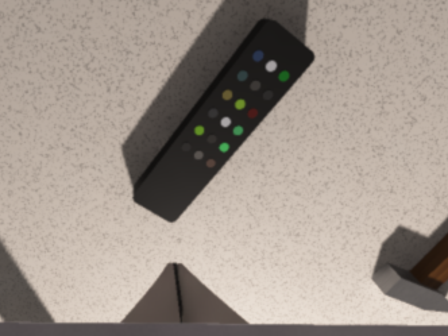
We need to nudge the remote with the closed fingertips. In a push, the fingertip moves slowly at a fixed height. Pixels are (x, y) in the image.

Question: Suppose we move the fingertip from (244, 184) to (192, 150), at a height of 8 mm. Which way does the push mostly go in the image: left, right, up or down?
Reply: left

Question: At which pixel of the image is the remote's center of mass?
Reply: (213, 130)

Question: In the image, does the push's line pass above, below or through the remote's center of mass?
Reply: Below it

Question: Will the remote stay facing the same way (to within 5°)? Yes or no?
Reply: No
